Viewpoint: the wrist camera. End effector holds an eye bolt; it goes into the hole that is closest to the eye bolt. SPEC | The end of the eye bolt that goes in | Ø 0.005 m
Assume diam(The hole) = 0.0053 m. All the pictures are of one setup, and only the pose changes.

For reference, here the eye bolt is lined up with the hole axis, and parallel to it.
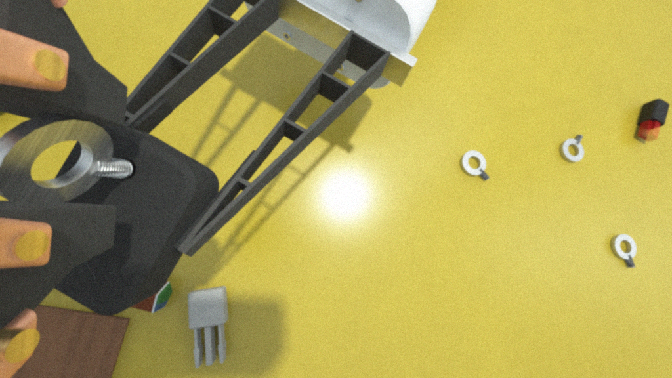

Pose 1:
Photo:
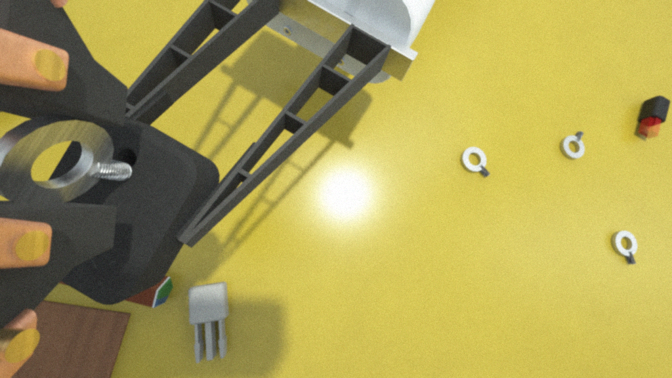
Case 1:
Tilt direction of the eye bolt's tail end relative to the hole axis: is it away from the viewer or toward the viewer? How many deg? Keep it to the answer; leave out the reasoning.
Toward, 1°
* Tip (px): (123, 171)

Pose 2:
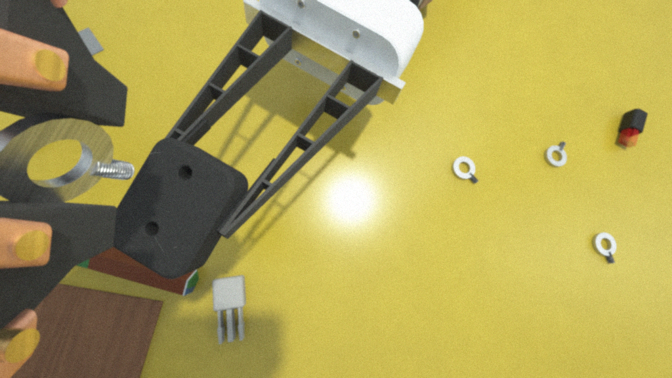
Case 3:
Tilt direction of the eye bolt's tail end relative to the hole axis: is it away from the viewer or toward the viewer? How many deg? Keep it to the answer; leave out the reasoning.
Away, 2°
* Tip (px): (126, 171)

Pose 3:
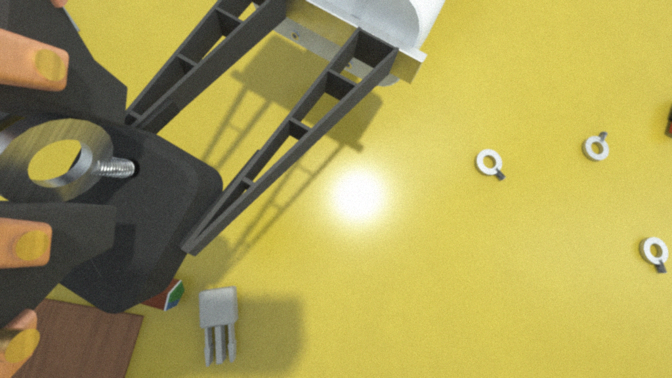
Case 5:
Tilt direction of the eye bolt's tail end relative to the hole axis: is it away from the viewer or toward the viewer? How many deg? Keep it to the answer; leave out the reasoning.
0°
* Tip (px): (126, 168)
